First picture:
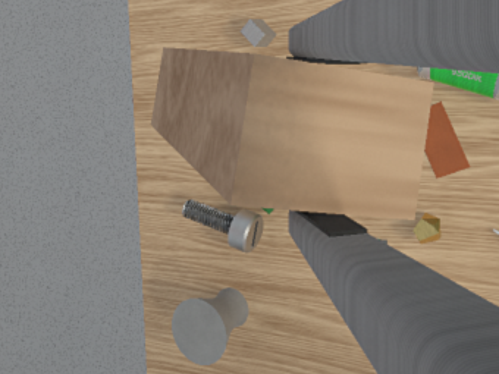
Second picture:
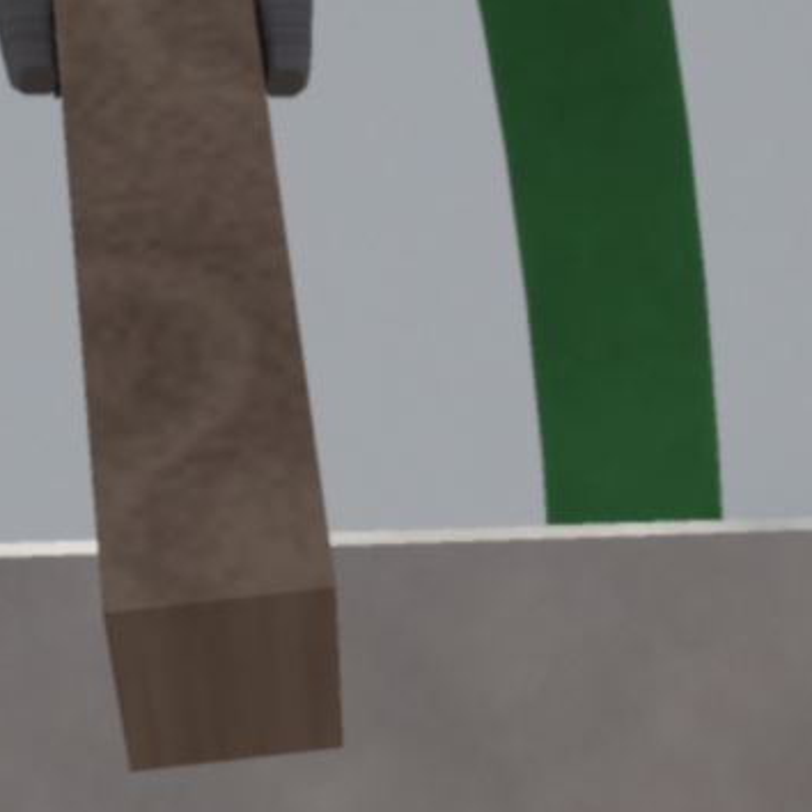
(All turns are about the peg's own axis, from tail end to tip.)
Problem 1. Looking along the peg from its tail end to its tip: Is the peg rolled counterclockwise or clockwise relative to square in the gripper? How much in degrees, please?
clockwise, 9 deg
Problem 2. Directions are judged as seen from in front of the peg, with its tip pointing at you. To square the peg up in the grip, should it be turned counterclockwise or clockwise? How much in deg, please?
clockwise, 9 deg
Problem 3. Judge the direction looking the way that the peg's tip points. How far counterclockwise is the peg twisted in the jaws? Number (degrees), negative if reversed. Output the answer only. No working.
-9
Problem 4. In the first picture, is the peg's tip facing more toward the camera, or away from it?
away
